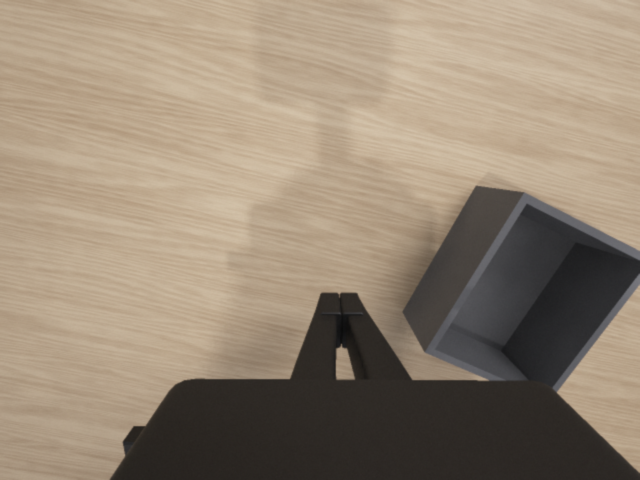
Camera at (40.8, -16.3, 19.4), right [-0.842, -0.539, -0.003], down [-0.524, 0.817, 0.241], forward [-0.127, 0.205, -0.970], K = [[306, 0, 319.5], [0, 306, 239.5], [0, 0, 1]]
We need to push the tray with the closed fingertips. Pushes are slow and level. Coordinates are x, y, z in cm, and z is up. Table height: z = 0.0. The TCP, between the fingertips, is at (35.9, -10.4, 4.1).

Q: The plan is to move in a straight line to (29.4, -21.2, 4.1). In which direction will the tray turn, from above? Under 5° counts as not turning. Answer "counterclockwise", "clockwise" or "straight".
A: clockwise

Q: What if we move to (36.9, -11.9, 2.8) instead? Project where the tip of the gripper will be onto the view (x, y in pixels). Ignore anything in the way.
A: (337, 268)

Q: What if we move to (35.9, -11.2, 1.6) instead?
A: (343, 279)

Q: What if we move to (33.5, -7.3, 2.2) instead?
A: (341, 350)

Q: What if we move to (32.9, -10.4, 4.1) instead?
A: (384, 335)

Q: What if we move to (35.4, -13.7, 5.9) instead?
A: (388, 276)

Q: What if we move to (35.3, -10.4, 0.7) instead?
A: (343, 288)

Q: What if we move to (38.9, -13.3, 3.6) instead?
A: (320, 234)
